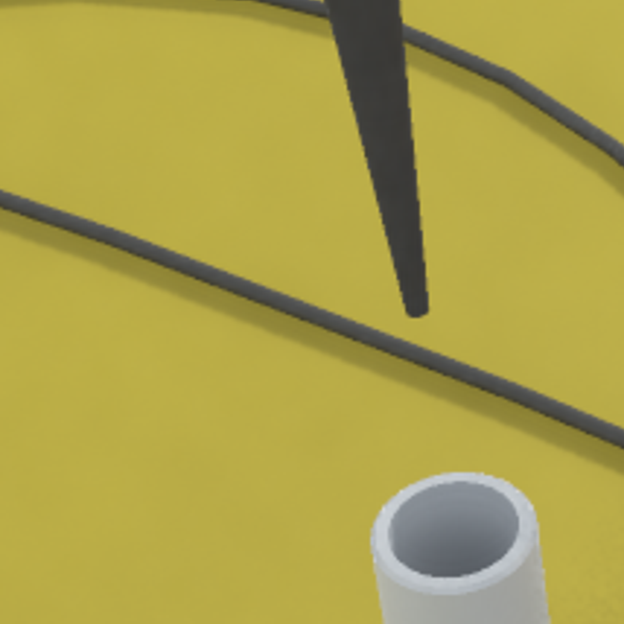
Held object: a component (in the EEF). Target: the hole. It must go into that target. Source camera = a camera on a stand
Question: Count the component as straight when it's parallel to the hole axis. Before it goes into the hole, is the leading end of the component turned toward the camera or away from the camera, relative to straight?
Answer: toward
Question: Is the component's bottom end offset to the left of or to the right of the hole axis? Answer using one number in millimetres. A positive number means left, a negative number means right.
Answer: 0
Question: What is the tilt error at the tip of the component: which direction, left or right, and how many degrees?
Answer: Right, 1.5°
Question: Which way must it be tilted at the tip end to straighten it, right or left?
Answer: left
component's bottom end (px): (417, 311)
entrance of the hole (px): (453, 529)
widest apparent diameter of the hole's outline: 132 px
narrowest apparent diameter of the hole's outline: 95 px
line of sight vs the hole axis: 44.0°
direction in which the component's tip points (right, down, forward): [0.09, 0.86, 0.50]
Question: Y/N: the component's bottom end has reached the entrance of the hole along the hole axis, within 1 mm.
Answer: no
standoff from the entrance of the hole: 23 mm
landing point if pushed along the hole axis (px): (449, 530)
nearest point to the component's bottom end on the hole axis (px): (422, 310)
